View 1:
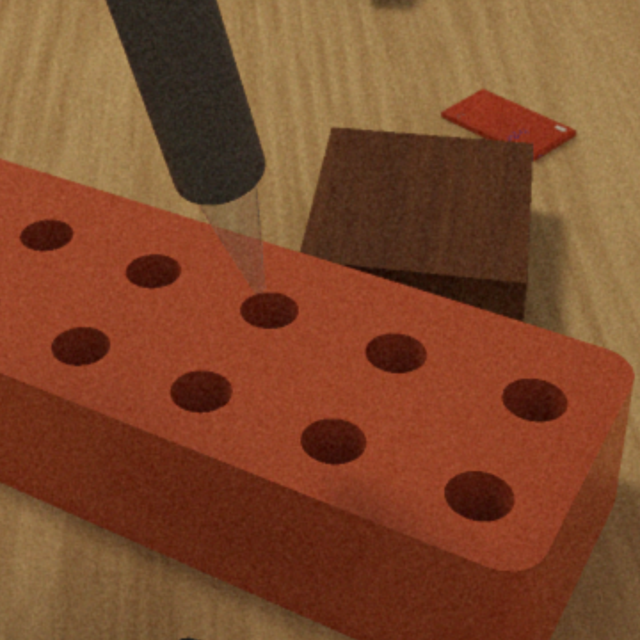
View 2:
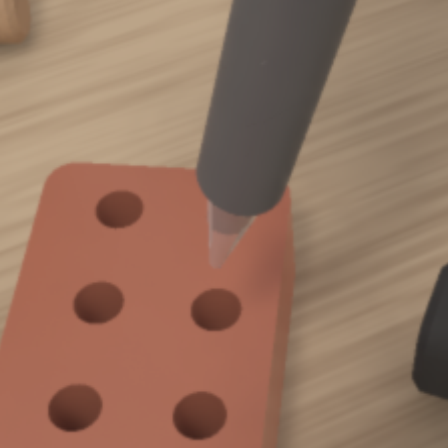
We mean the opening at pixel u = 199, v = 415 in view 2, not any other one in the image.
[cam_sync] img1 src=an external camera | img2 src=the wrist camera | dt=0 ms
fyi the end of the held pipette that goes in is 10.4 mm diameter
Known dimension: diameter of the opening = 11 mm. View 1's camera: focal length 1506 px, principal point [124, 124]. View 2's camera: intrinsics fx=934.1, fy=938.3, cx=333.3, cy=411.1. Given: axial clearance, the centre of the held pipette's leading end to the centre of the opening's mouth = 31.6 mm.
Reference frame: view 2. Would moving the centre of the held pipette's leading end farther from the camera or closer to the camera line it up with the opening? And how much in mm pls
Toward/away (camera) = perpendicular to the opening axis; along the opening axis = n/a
closer, 12.2 mm

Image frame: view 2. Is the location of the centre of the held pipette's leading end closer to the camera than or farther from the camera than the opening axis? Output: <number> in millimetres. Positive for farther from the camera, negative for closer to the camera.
12.2

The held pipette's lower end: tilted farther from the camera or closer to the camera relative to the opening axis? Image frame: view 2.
farther

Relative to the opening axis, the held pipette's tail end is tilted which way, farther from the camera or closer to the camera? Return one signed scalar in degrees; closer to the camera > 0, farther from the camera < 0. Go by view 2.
10

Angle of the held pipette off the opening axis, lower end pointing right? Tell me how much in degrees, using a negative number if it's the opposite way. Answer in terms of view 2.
-13

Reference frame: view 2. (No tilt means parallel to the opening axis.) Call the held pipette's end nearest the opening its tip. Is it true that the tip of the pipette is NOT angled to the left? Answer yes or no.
no

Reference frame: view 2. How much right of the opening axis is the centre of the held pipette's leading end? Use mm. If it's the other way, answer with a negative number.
9.3

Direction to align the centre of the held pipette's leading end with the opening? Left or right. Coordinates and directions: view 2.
left
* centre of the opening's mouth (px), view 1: [201, 391]
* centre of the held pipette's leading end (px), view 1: [259, 288]
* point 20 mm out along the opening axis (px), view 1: [197, 301]
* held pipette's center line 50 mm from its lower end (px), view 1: [179, 52]
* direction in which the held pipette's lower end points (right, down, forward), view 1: [0.27, 0.71, 0.65]
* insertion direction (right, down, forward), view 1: [0.06, 0.85, 0.53]
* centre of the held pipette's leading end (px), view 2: [215, 263]
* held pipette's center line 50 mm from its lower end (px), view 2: [271, 75]
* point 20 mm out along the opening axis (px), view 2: [185, 365]
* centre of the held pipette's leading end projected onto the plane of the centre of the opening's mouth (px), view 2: [233, 355]
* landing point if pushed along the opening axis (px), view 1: [261, 437]

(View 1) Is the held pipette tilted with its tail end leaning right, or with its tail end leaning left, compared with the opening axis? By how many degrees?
left, 12°

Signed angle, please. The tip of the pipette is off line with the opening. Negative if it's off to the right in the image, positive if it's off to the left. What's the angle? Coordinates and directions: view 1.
-12°
